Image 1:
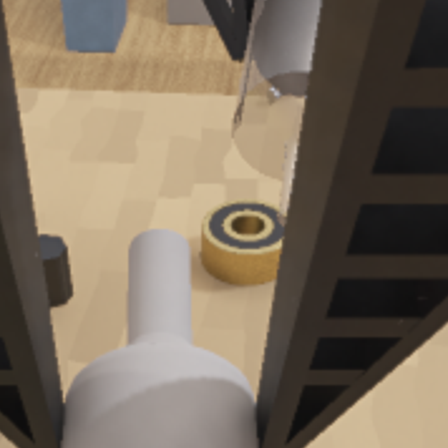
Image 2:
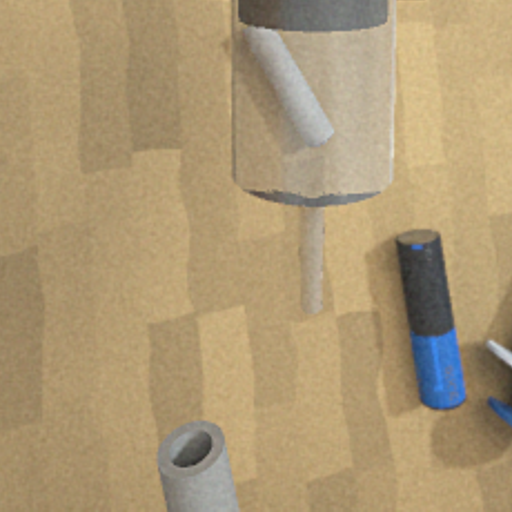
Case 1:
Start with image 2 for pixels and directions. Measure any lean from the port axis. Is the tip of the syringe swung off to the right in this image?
No.

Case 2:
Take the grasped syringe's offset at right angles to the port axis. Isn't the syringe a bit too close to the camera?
No

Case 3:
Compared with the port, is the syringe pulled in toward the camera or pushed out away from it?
Pushed out

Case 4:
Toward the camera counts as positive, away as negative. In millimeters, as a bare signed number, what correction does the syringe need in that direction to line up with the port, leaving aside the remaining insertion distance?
7

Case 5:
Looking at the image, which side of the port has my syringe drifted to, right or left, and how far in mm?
Right, 19 mm
